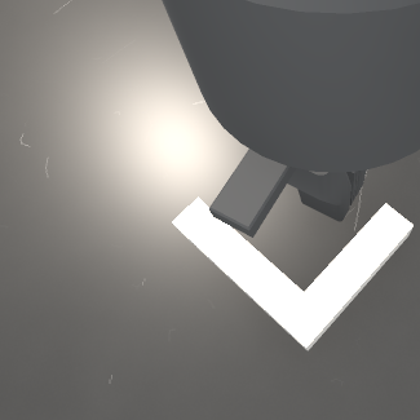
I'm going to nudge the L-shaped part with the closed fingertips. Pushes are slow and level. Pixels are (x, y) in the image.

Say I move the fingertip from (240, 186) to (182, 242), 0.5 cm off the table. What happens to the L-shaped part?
It slides, and turns counterclockwise by about 30° (seen from above).
